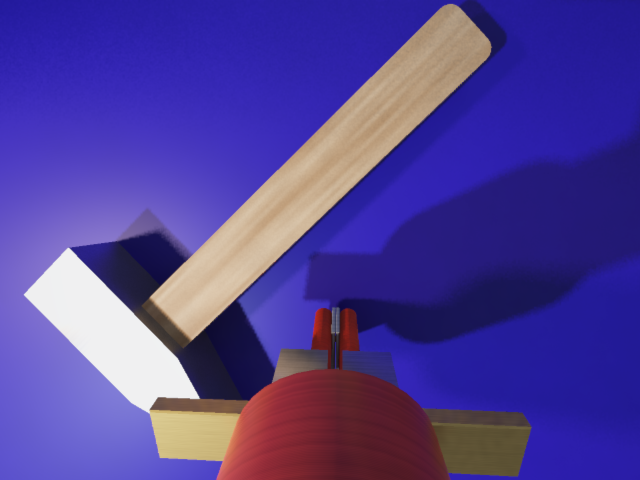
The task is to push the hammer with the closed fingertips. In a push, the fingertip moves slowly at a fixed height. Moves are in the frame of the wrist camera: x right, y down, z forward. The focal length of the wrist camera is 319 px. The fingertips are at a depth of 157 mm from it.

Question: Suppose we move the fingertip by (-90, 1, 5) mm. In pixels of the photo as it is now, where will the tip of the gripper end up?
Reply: (157, 324)

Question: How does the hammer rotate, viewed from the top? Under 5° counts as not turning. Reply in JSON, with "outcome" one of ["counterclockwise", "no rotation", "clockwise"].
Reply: {"outcome": "no rotation"}
